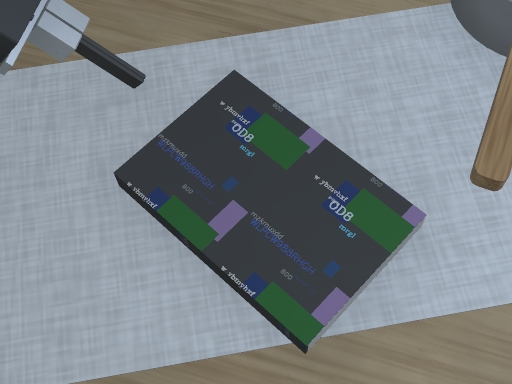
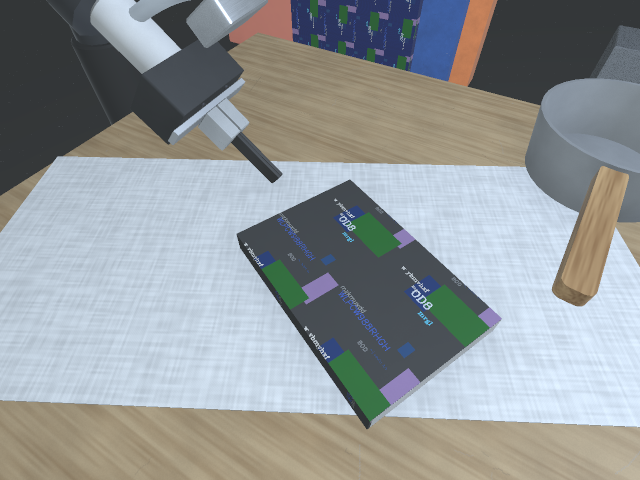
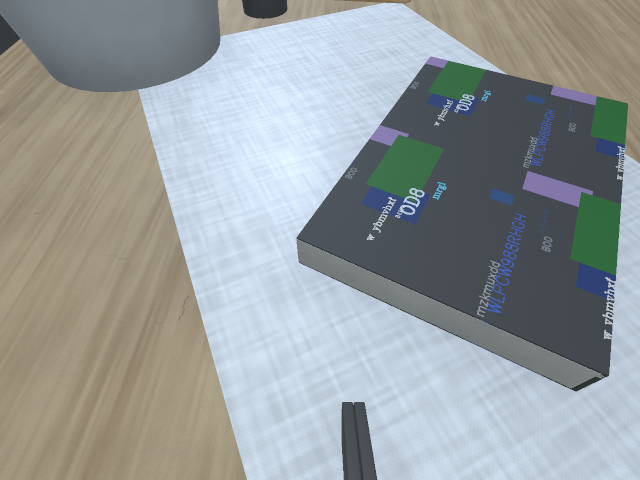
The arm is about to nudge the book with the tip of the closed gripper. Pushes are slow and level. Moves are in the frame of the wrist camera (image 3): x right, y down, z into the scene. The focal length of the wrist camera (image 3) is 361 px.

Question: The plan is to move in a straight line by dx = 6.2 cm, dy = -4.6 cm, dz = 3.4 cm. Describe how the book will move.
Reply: It slides, and turns counterclockwise by about 10° (seen from above).

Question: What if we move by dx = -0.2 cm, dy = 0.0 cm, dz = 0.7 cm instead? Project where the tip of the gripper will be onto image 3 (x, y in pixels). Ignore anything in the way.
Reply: [344, 409]
